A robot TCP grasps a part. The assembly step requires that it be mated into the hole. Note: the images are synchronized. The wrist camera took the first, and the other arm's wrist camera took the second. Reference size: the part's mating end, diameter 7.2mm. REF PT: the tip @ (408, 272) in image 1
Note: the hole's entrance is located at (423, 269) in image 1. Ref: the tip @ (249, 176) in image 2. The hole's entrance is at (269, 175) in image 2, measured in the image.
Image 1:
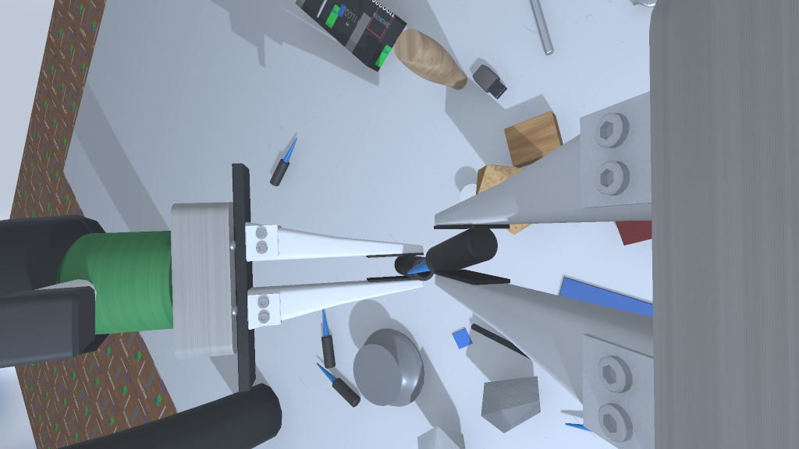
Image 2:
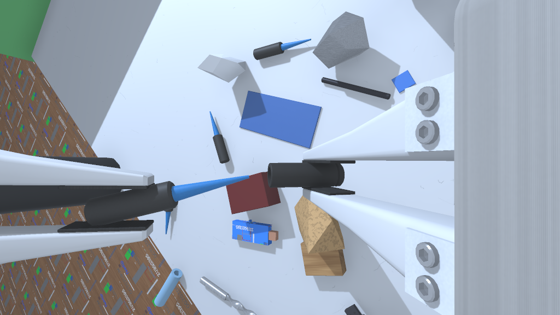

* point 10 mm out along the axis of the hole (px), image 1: (430, 270)
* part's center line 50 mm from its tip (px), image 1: (455, 253)
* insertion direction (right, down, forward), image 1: [-0.27, 0.04, 0.96]
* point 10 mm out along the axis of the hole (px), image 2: (250, 175)
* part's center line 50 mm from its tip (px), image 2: (139, 202)
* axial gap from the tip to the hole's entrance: 11.8 mm
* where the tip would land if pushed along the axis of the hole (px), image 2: (273, 176)
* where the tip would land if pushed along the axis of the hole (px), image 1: (402, 270)
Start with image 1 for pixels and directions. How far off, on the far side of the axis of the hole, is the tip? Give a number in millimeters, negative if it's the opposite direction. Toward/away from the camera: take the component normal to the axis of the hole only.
-11.6
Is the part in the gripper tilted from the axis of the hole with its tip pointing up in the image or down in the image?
down
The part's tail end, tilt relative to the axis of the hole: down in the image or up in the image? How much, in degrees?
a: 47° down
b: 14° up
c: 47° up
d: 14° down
b
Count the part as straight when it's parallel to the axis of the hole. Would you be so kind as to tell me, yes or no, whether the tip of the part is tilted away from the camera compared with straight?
No
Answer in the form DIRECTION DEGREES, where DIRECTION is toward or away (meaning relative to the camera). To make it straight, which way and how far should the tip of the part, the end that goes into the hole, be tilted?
away 2
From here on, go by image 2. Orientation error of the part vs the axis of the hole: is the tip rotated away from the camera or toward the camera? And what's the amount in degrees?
toward, 6°
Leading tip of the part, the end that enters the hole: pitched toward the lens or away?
Toward the lens
